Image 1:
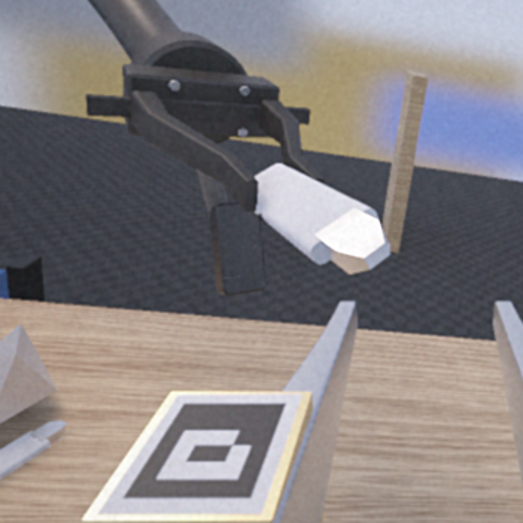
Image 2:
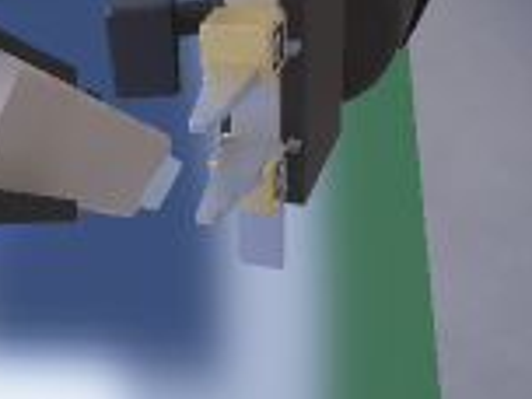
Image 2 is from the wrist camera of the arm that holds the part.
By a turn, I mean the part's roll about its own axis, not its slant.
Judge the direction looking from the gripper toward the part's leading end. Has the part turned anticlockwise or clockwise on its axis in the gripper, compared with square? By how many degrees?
Clockwise, 30°
